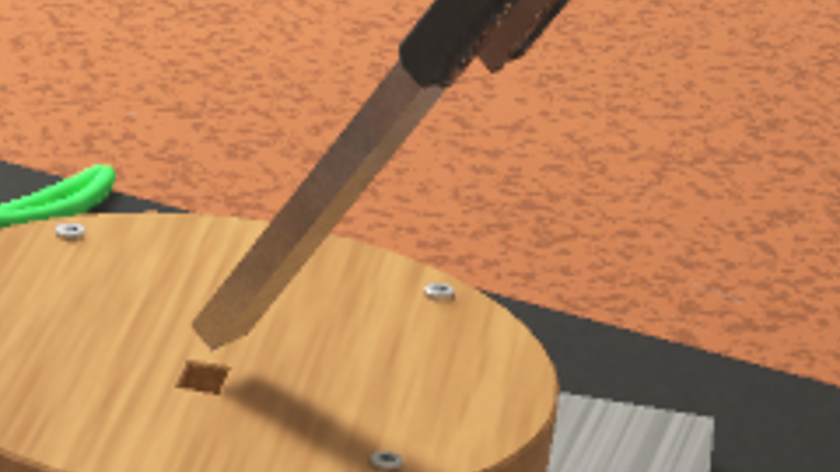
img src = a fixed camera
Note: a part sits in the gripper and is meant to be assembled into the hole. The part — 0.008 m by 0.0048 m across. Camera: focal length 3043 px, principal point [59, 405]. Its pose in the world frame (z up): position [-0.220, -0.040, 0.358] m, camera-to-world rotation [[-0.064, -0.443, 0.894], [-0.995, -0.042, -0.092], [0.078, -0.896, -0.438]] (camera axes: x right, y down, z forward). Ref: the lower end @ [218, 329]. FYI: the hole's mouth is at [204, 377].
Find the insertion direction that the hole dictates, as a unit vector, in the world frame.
[0.00, 0.00, -1.00]
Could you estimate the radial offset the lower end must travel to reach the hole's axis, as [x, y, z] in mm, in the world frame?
[-3.2, 1.8, 0.0]
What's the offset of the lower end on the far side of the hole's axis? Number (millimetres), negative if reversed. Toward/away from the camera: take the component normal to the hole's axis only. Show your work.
Lower end at [218, 329], hole at [204, 377]
Gap along the axis ≈ 5.9 mm
Pushed straight in, it lands at [214, 367]
Its miss has a component of 10.5 px away from the camera
Scale that way ≈ 3.04 px/mm
Offset = 10.5 / 3.04 = 3.5 mm
=> 3.5
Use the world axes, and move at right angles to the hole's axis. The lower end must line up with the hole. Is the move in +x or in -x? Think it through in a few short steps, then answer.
Move right ≈ -1.3 mm, along [-0.15, -0.99, 0.00]
Move away from the camera ≈ -3.5 mm, along [0.99, -0.15, 0.00]
x: -1.3 × -0.15 + -3.5 × 0.99 = -3.3 mm
=> -x
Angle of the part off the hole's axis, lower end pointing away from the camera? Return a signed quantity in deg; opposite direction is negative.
21
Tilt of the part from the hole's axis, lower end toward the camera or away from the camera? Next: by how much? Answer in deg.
away, 21°
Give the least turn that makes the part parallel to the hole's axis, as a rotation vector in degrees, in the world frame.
[-21, 23, 0]
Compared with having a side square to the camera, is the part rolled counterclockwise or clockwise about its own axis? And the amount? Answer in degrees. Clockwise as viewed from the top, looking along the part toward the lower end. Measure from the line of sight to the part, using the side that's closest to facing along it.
Unclear from this view: somewhere between 22° clockwise and 7° counterclockwise. A closer look or another angle would help.
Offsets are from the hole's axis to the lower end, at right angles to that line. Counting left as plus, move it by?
1.3 mm
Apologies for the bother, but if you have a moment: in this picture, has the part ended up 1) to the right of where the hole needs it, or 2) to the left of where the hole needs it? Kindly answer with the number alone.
1
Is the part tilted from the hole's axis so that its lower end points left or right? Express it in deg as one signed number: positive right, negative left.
-24
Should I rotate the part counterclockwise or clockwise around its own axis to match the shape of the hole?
counterclockwise
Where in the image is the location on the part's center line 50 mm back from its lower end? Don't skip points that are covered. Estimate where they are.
[406, 95]
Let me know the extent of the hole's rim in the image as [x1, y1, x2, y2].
[178, 361, 229, 393]
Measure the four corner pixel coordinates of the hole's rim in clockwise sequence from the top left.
[190, 361], [229, 367], [218, 393], [178, 386]
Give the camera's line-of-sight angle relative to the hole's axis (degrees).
65°
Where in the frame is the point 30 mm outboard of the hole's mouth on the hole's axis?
[226, 176]
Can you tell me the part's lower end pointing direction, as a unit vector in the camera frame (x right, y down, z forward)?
[-0.44, 0.58, 0.68]
